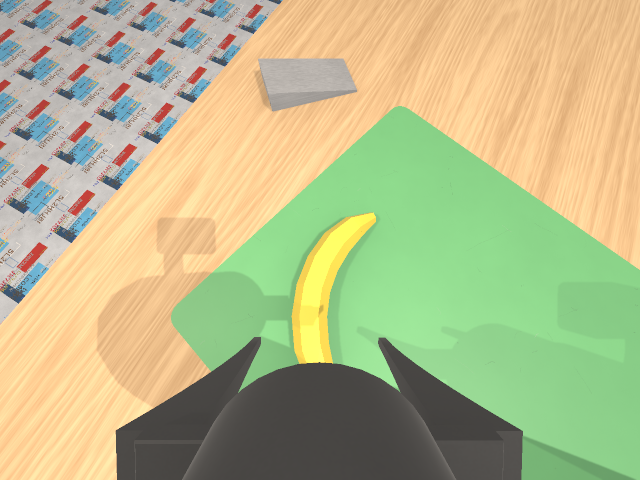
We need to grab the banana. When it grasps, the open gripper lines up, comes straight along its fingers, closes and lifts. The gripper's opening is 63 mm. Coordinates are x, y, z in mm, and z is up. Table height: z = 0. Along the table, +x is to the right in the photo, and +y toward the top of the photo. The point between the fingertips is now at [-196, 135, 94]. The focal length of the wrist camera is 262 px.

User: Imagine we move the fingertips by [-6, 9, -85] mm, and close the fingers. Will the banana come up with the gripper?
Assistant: Yes

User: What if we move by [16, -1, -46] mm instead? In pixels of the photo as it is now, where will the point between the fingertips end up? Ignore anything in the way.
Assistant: [341, 338]

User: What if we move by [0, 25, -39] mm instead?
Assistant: [319, 299]

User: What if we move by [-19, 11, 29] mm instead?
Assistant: [276, 318]

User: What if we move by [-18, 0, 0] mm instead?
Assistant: [286, 340]

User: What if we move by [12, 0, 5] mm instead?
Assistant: [342, 341]

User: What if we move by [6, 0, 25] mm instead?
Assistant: [333, 343]

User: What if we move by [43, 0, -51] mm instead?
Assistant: [378, 336]

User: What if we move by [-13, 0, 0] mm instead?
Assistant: [295, 340]
